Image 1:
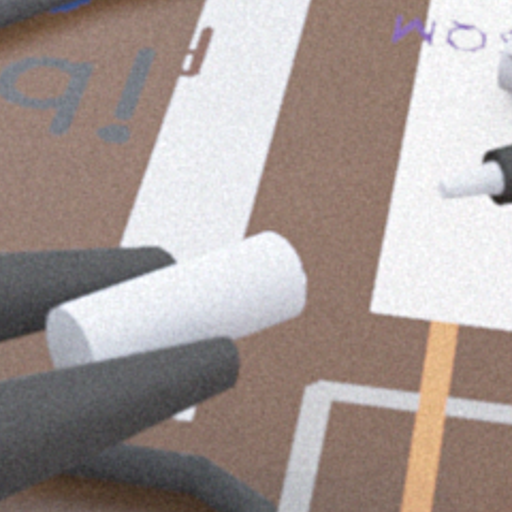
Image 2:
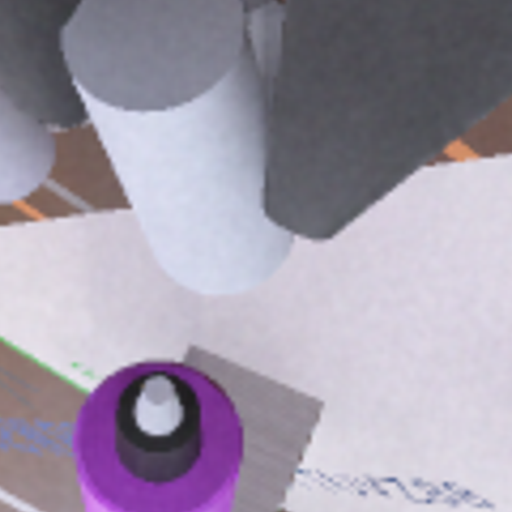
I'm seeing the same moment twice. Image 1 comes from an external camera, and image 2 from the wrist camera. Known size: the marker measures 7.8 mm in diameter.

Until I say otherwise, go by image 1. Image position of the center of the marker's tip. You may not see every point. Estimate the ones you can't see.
(442, 190)
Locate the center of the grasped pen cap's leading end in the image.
(281, 274)
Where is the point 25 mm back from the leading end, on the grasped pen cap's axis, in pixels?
(99, 341)
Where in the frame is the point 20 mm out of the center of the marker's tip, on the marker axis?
(290, 225)
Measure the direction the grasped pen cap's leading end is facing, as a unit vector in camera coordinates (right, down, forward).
[0.78, -0.25, 0.58]
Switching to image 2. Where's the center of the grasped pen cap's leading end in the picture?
(223, 227)
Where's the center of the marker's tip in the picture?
(158, 390)
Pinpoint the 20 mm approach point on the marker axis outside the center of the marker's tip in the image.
(158, 318)
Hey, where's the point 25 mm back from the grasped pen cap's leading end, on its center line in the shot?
(163, 59)
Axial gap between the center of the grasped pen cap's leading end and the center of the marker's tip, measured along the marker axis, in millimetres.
20.0 mm
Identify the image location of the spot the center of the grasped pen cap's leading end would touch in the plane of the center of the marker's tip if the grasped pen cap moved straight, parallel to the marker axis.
(215, 310)
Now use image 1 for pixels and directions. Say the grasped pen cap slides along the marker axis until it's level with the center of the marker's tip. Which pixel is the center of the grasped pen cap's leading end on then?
(430, 238)
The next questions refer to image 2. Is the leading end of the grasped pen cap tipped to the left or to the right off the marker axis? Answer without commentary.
Right
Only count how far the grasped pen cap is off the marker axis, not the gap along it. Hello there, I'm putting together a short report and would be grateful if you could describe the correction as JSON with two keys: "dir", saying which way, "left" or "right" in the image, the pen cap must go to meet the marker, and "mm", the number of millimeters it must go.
{"dir": "left", "mm": 4.2}
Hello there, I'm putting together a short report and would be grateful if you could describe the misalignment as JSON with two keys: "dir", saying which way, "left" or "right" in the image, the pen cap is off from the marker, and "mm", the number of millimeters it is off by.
{"dir": "right", "mm": 4.2}
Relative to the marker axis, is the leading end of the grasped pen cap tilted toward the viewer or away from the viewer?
Toward
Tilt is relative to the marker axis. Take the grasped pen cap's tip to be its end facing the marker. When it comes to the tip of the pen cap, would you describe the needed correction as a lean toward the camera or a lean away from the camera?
Away
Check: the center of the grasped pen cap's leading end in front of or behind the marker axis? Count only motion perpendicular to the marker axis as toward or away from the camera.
Behind
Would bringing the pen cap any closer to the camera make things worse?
No
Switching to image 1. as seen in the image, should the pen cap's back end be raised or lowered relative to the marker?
it should be raised.
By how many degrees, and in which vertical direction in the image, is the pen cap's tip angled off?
6° up
